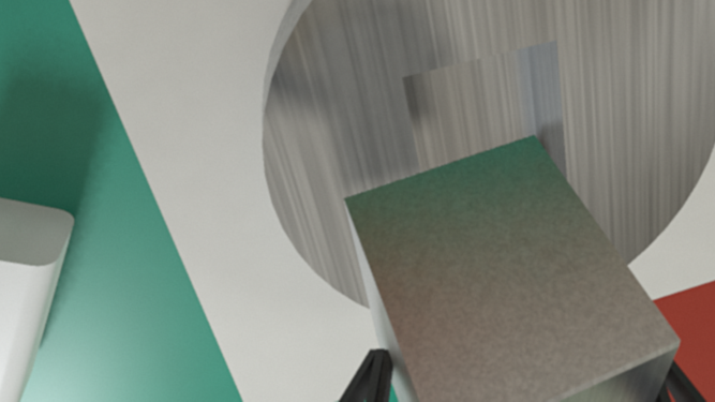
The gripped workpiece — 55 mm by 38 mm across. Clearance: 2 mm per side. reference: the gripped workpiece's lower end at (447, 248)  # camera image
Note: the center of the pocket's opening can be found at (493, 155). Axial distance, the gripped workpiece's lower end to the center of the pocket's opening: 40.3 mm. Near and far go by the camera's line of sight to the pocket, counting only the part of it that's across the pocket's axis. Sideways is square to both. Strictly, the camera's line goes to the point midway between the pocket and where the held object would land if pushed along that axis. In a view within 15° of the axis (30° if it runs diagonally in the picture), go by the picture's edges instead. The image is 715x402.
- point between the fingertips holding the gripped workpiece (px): (511, 350)
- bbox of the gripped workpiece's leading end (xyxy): [346, 135, 530, 340]
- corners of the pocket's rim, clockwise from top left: (401, 77), (556, 39), (570, 219), (437, 258)
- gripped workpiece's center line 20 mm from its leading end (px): (486, 327)
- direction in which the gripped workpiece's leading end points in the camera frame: [-0.38, -0.63, 0.67]
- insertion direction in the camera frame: [-0.26, -0.42, 0.87]
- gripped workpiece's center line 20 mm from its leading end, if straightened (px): (473, 311)
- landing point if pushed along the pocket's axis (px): (410, 157)
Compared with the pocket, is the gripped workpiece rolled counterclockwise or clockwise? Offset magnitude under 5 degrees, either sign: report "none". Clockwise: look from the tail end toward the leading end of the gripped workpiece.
none
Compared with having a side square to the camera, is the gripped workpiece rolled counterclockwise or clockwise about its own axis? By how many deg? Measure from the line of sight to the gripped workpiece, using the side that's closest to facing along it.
12 degrees clockwise
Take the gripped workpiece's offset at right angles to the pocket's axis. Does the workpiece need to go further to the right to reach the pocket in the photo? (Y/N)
Y
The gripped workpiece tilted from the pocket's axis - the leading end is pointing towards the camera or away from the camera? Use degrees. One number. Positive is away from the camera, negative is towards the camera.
-18
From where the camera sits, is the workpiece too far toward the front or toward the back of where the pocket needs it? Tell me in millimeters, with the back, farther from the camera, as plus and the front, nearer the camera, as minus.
-12 mm
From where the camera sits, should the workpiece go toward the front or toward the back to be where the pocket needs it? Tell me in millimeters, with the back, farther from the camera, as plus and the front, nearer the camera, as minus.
+12 mm
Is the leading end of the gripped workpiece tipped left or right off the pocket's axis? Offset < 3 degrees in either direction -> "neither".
neither
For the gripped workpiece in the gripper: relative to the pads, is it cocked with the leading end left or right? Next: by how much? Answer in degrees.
23 degrees left
